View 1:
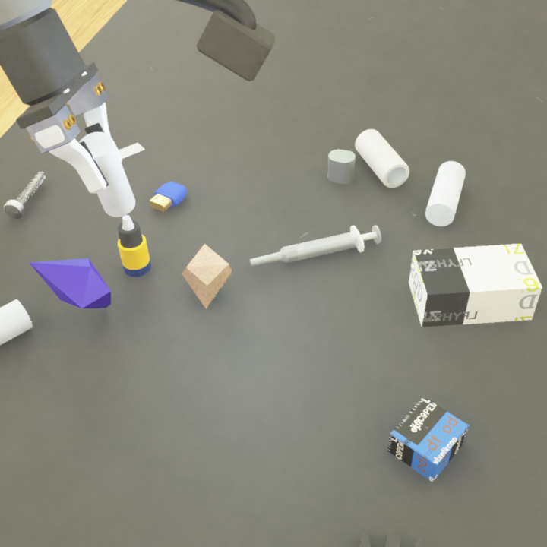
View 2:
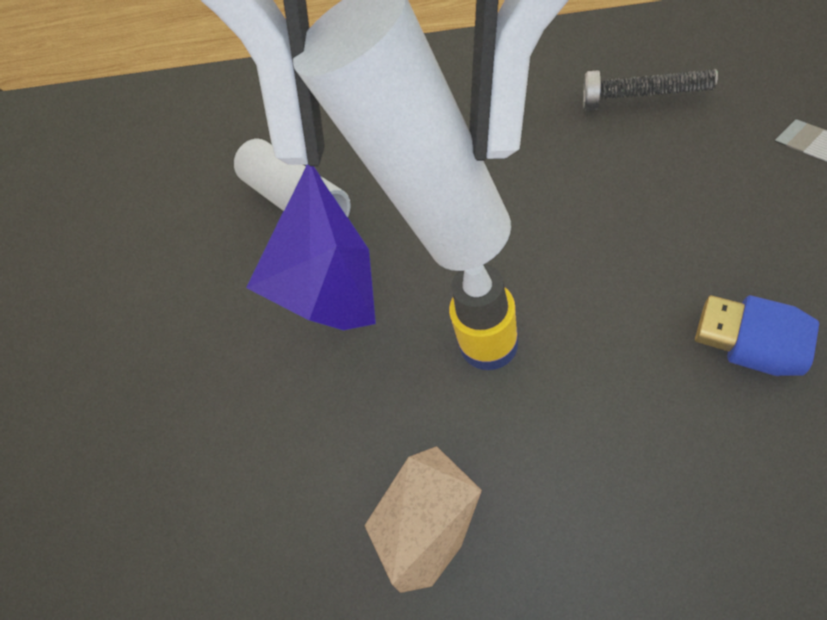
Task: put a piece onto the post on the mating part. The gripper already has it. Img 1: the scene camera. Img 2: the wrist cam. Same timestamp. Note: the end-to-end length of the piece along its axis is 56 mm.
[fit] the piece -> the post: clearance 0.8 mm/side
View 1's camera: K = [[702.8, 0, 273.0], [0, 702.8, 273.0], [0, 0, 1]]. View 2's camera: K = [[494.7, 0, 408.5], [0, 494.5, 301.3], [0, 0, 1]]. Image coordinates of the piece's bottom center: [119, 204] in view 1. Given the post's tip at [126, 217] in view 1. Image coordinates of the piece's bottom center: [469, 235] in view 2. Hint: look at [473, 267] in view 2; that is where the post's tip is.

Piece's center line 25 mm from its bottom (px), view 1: [109, 179]
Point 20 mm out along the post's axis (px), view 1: [120, 193]
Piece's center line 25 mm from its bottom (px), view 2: [427, 164]
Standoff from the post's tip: 10.6 mm
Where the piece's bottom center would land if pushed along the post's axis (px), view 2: [474, 259]
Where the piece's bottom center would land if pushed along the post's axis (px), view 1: [122, 217]
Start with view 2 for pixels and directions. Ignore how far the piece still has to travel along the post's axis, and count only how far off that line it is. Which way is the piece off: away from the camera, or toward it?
away
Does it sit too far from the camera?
Yes.
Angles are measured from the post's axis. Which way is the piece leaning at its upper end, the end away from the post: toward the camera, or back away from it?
Back away from it
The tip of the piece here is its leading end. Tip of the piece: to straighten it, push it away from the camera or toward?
Away
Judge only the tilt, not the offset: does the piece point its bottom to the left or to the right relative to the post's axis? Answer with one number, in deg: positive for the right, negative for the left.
13
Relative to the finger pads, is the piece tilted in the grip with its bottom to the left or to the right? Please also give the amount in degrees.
Right, 26°
